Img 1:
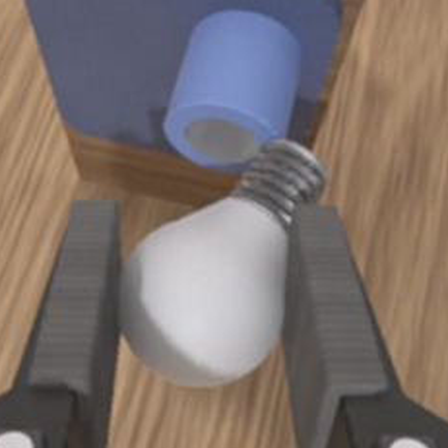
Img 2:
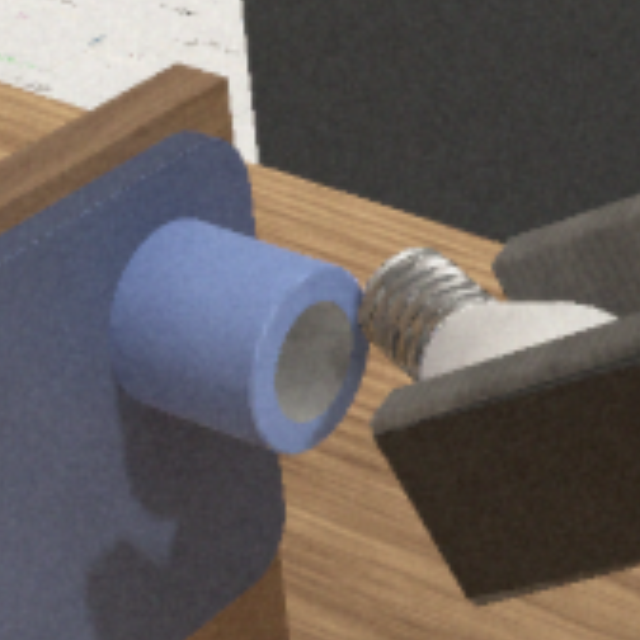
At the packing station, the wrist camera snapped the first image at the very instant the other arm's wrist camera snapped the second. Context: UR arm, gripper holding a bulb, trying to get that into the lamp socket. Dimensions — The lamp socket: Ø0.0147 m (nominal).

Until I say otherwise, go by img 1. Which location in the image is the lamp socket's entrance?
[222, 141]
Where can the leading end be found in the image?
[298, 163]
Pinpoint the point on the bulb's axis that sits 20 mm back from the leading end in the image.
[237, 250]
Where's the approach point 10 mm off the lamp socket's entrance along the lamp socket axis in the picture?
[209, 187]
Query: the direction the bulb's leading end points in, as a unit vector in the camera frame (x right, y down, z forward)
[0.57, -0.79, 0.21]
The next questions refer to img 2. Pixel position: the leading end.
[404, 296]
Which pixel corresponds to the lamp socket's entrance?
[314, 362]
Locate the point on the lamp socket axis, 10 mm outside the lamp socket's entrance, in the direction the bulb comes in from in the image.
[384, 386]
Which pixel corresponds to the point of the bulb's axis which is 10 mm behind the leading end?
[451, 338]
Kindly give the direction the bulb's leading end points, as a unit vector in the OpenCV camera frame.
[-0.62, -0.59, 0.51]
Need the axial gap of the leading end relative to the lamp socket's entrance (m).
0.0025
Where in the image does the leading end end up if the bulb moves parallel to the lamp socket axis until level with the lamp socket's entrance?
[387, 290]
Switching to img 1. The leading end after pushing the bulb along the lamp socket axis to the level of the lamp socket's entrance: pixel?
[301, 151]
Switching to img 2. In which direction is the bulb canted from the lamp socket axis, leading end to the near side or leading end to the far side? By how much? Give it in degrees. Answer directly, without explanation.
14° to the far side
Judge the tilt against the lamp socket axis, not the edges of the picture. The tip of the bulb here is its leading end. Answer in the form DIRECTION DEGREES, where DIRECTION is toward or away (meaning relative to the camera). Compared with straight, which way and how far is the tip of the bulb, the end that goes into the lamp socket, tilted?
away 14
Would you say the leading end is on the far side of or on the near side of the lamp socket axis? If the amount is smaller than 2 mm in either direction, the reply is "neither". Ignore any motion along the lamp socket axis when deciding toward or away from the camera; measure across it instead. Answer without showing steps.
far side
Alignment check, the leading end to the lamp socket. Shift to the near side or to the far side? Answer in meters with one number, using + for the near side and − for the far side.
0.0104
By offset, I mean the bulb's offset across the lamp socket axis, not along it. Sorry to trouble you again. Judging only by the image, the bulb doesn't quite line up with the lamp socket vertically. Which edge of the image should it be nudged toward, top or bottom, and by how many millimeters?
Bottom, 10.7 mm
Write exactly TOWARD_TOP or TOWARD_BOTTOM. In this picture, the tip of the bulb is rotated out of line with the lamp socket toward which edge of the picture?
TOWARD_TOP
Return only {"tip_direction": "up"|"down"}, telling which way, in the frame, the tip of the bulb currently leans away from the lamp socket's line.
{"tip_direction": "up"}
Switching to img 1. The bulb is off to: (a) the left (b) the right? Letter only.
b
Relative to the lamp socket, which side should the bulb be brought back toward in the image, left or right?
Left
